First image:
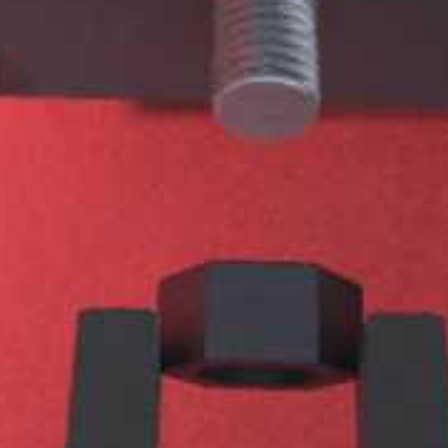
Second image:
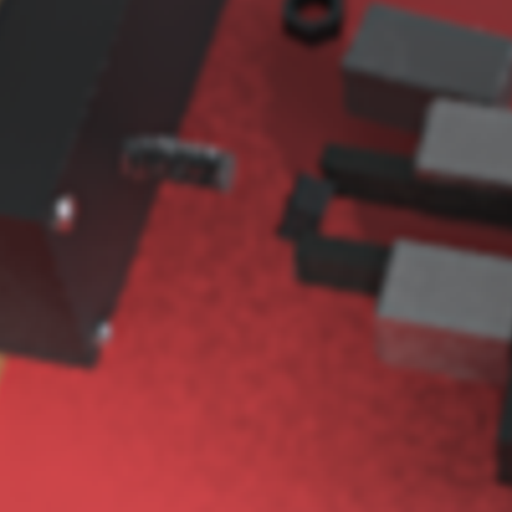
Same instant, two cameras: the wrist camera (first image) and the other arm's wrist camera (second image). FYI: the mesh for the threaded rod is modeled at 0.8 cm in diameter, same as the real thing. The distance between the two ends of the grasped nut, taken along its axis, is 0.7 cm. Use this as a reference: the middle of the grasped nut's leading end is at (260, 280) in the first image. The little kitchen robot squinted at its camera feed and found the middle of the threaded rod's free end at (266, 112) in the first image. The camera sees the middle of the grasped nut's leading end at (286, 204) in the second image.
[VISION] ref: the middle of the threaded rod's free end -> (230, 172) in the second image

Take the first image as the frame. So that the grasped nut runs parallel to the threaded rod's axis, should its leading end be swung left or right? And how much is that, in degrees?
1° left
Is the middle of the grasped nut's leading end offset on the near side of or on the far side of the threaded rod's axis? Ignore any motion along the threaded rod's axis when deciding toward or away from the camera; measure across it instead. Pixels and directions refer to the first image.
Far side
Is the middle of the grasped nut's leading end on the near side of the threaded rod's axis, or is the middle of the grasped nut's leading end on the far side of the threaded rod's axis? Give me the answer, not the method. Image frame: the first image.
Far side
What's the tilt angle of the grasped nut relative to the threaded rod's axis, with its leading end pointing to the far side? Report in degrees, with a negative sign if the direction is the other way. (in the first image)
-18
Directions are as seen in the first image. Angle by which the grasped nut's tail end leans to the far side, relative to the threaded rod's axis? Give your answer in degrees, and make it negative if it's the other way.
18
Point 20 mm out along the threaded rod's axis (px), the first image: (267, 360)
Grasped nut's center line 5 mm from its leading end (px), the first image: (259, 350)
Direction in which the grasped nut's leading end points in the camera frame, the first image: [0.03, -0.93, 0.36]
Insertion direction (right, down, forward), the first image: [0.02, -0.77, 0.63]
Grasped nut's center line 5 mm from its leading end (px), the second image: (312, 213)
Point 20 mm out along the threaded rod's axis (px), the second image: (338, 191)
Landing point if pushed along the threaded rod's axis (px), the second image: (234, 195)
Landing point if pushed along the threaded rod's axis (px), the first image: (260, 168)
